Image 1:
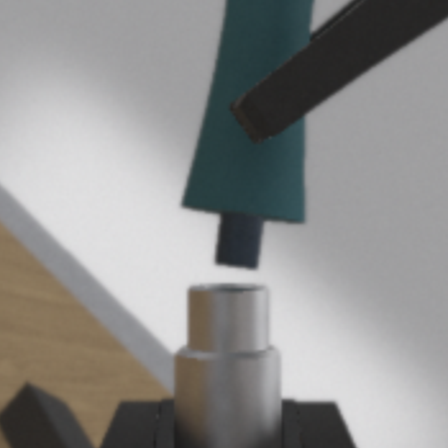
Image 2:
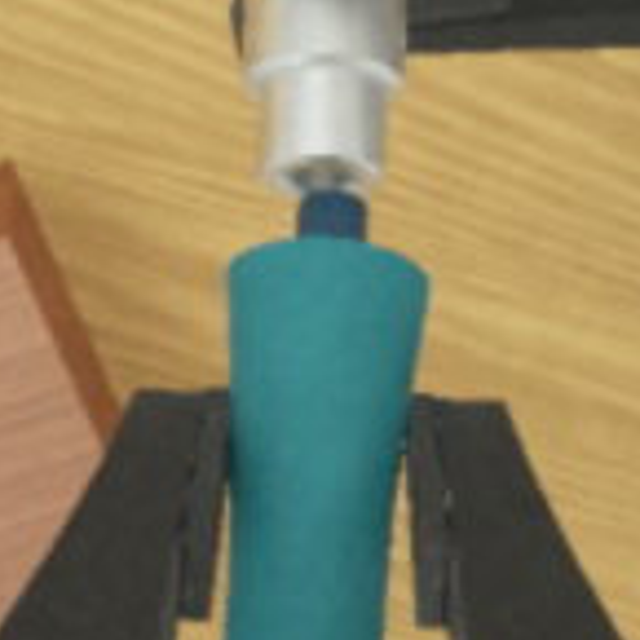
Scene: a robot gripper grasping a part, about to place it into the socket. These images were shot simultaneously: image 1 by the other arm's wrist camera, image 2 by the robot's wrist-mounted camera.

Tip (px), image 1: (235,268)
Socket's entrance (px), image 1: (228,285)
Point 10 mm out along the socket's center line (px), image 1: (228,206)
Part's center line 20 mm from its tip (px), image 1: (255,112)
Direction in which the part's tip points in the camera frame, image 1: [-0.13, 0.99, -0.11]
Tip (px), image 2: (333,204)
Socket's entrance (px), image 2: (319,180)
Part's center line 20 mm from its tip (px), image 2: (316,444)
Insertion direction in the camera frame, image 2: [0.03, -0.91, 0.42]
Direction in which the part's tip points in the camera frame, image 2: [0.07, -0.84, 0.54]
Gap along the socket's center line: 2 mm
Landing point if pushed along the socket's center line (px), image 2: (334,178)
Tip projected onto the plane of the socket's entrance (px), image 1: (235,286)

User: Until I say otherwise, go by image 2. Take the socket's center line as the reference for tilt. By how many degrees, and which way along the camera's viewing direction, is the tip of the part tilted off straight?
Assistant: 8° away from the camera

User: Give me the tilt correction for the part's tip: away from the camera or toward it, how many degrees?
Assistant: Toward the camera, 8°

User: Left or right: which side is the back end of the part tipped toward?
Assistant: Left

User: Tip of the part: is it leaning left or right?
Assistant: Right.

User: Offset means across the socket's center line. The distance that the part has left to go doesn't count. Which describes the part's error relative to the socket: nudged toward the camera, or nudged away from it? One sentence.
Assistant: It's nudged toward the camera.

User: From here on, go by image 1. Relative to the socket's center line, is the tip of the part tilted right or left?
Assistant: Left

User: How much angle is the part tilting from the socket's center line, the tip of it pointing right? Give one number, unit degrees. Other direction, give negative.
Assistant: -7
